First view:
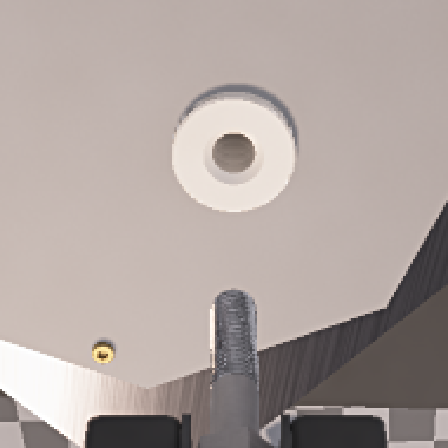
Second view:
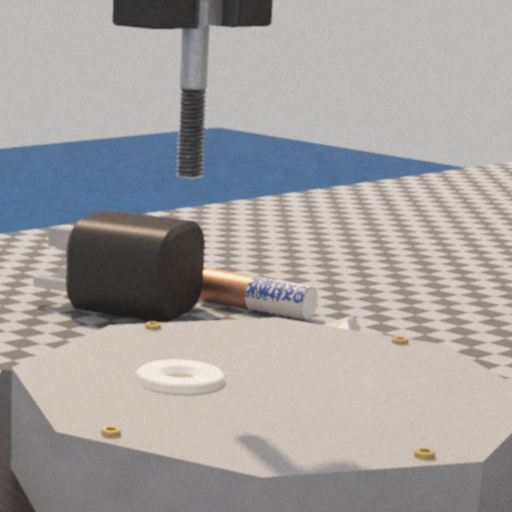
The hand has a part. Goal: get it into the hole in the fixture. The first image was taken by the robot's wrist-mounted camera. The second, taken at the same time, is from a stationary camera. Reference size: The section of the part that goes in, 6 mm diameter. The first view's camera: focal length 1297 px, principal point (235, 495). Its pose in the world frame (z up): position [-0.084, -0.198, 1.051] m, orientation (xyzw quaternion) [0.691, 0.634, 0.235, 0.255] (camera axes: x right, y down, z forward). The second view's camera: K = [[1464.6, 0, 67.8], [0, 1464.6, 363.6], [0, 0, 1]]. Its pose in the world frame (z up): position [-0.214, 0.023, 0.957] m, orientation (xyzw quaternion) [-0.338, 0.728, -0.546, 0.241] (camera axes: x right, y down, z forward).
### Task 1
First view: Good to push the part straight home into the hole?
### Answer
Yes. It's lined up and straight, so push it straight in.
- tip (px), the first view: (233, 307)
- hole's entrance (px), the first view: (233, 157)
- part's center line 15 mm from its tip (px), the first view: (234, 373)
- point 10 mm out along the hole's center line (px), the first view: (233, 186)
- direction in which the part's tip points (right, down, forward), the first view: [-0.01, -0.65, 0.76]
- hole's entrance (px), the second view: (180, 371)
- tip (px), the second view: (189, 176)
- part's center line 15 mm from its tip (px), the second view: (192, 107)
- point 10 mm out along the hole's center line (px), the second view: (182, 329)
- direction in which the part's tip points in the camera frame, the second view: [-0.02, 0.96, 0.29]
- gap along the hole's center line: 44.6 mm
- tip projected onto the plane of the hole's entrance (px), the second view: (181, 372)
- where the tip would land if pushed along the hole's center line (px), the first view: (233, 154)
